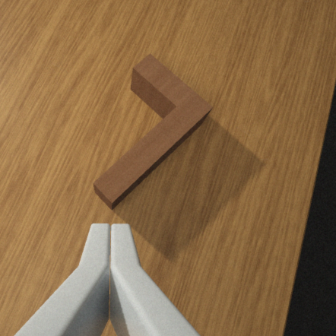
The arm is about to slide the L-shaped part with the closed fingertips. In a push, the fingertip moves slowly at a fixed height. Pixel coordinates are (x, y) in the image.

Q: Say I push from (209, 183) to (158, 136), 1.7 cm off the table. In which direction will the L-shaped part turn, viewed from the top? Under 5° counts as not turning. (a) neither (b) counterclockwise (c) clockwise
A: a
